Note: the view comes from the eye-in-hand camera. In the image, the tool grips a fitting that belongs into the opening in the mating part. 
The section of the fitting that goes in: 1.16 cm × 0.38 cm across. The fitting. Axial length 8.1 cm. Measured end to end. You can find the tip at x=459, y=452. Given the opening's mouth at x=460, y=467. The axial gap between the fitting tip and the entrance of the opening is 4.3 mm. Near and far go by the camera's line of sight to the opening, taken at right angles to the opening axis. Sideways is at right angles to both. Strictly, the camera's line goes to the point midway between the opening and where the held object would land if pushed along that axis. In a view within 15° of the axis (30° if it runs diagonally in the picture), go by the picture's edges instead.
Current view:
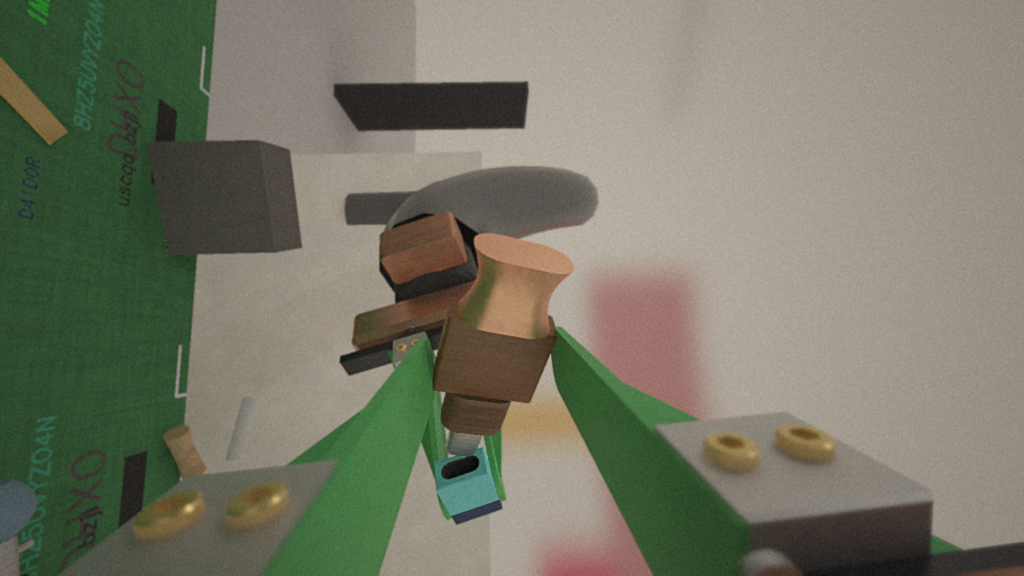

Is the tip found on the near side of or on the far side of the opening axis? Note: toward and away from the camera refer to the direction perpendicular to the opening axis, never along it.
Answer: Far side
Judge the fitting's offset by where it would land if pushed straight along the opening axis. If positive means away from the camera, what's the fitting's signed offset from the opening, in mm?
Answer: +2 mm
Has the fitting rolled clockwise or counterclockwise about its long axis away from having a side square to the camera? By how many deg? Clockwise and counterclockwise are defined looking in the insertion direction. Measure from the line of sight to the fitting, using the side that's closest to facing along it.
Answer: Counterclockwise, 15°
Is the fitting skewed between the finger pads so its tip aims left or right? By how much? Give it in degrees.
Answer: Left, 18°
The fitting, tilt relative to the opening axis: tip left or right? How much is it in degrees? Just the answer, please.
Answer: Left, 26°
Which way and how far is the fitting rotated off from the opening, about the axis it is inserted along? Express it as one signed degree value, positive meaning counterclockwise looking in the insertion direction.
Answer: -8°
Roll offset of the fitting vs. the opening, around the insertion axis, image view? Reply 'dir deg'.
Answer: cw 8
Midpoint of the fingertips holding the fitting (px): x=492, y=357
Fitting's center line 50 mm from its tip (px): x=495, y=343
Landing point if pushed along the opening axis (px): x=462, y=458
